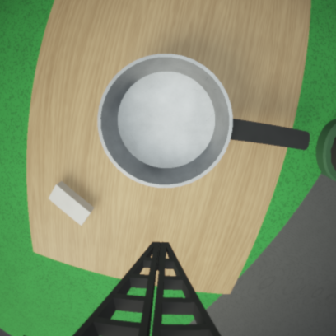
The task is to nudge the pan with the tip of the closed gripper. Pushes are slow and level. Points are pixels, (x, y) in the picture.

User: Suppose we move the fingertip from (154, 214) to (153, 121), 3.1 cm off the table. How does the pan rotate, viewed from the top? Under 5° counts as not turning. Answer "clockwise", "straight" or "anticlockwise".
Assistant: clockwise
